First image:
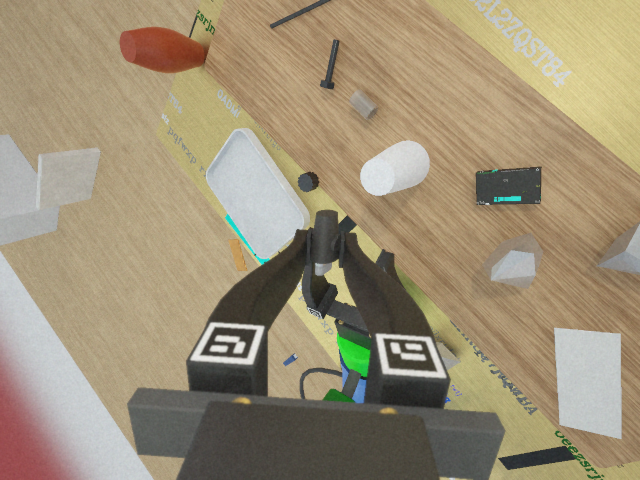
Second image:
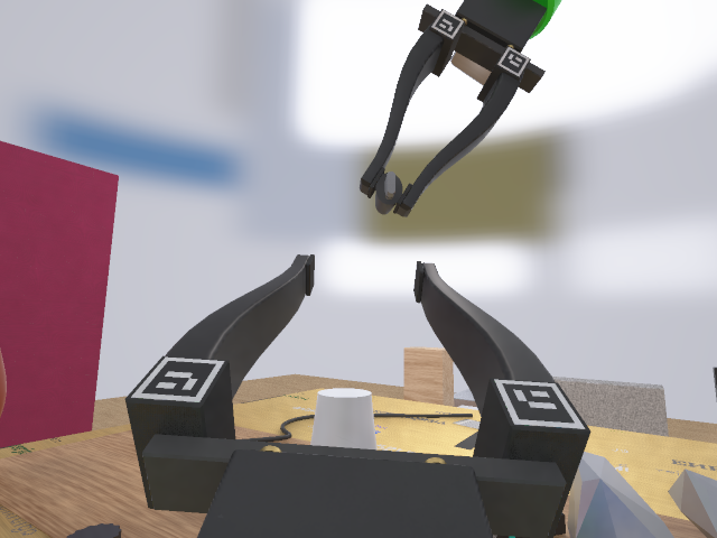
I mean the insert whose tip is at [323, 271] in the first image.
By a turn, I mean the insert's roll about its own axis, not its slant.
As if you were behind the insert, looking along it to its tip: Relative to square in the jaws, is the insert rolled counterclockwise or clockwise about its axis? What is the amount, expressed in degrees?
clockwise, 31 deg
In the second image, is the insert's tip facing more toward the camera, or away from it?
toward
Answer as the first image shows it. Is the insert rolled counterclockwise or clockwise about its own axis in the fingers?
clockwise
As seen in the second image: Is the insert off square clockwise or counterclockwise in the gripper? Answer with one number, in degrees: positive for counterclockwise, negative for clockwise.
31
